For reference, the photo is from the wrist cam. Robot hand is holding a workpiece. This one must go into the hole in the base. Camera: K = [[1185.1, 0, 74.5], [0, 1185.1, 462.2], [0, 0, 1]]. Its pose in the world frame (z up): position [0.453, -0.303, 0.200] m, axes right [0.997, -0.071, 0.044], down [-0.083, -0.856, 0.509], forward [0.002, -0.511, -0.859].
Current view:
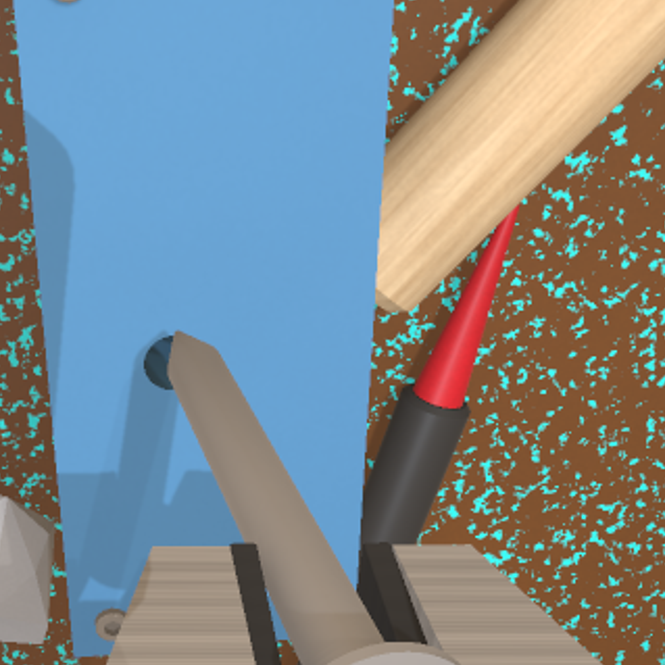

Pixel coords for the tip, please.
[177, 334]
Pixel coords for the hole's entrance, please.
[174, 363]
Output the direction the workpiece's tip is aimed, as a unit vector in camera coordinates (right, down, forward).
[-0.13, -0.49, 0.86]
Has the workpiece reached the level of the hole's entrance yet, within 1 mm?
No
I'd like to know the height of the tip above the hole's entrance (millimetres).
6.1 mm
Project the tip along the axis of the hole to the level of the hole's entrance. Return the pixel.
[171, 311]
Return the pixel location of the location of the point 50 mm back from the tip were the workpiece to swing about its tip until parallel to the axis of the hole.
[259, 621]
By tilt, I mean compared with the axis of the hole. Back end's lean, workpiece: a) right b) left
a
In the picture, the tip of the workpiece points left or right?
left
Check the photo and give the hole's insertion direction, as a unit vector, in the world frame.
[0.00, 0.00, -1.00]
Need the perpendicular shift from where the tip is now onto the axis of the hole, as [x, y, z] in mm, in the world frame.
[0.1, -6.5, 0.0]
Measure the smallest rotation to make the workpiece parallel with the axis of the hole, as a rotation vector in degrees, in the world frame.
[1, -5, 0]
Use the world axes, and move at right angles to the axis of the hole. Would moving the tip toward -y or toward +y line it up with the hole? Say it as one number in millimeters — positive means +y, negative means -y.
-6.5
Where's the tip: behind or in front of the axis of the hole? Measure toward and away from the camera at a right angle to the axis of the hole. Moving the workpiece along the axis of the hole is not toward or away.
In front
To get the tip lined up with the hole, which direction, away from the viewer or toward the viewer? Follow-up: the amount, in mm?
Away, 6.3 mm
